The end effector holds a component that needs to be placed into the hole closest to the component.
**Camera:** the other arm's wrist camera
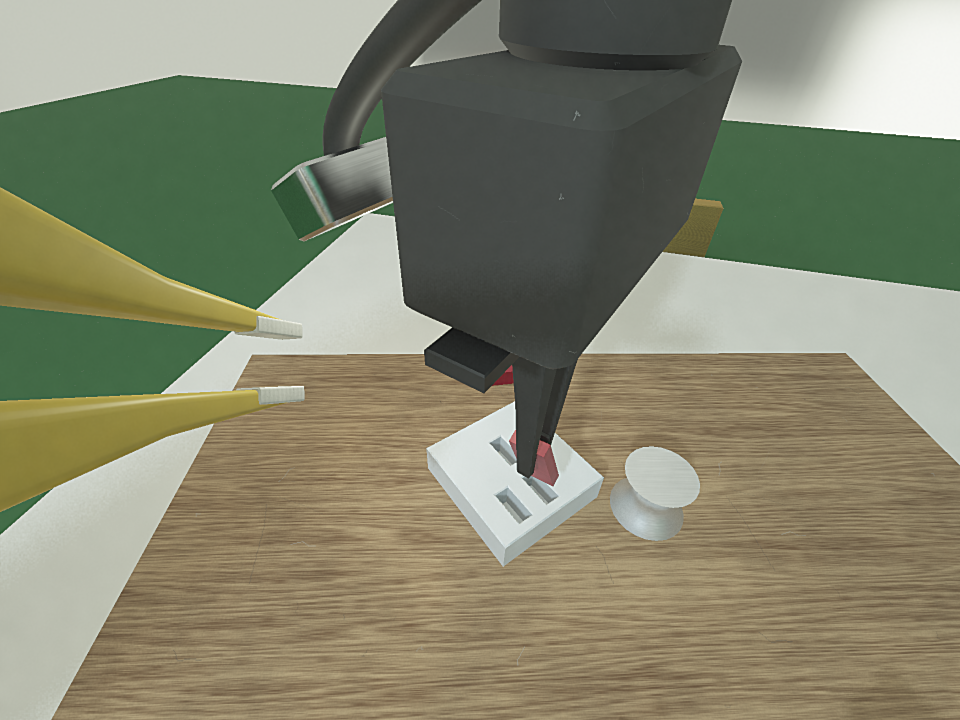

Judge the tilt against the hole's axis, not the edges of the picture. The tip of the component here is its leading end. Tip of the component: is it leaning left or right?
Right.
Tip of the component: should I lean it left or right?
Left.
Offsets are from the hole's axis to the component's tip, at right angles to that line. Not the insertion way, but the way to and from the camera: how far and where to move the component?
4.4 mm farther from the camera
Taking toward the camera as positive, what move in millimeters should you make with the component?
-4.4 mm
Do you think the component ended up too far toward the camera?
Yes
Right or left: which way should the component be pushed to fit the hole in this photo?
It should be pushed to the right.
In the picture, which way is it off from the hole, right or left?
left
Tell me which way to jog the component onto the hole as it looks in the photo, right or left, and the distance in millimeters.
Right, 1.3 millimeters
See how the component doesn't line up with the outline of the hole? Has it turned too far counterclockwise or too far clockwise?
counterclockwise
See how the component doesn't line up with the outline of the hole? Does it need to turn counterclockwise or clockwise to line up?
clockwise
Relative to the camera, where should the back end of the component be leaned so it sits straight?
Away from the camera
